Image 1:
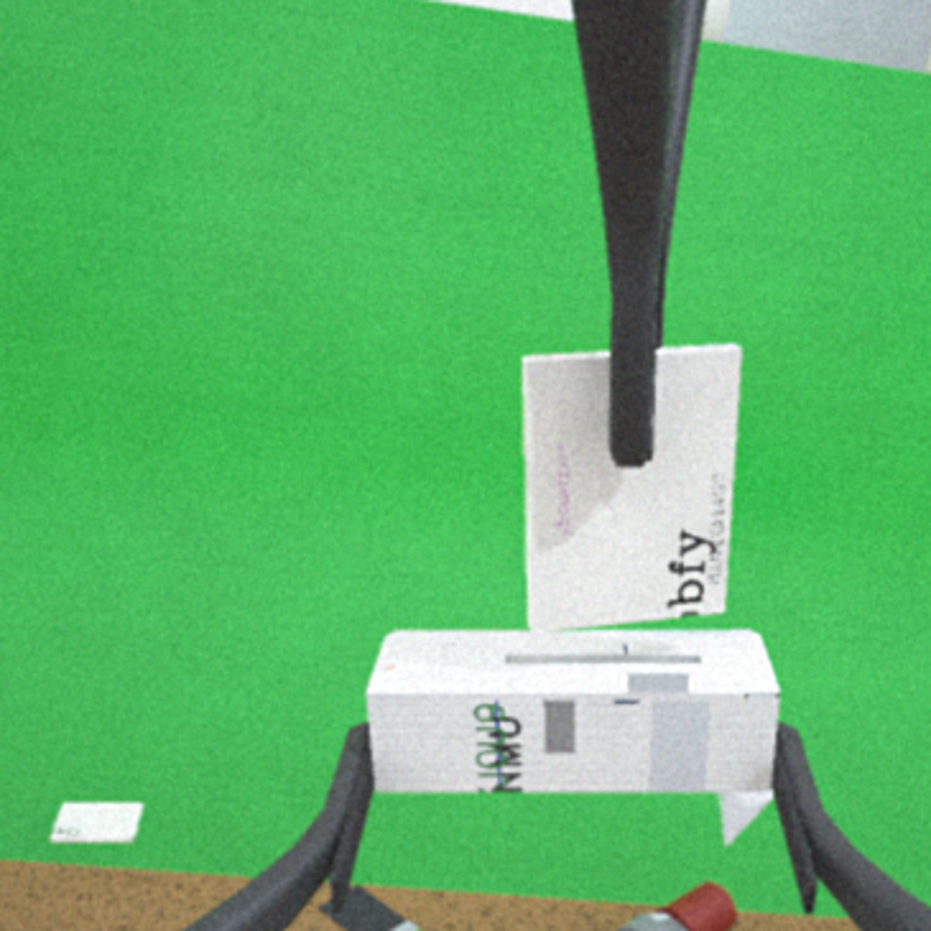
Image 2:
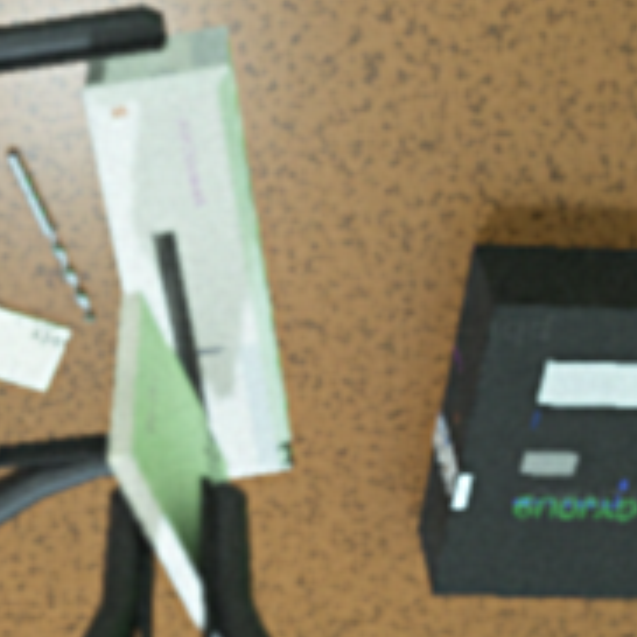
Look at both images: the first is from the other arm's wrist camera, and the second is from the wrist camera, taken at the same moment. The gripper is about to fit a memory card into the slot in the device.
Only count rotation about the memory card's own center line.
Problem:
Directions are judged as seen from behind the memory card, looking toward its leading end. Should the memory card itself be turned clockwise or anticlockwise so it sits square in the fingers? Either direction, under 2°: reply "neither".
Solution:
clockwise
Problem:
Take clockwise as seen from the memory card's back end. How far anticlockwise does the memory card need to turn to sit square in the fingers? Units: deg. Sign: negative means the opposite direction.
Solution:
-24
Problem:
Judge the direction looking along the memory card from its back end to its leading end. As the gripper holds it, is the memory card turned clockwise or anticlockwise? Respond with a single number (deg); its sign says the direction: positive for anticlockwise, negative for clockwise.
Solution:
24
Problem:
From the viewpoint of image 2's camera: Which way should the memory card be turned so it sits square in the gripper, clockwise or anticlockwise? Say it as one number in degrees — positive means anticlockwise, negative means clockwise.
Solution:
-24
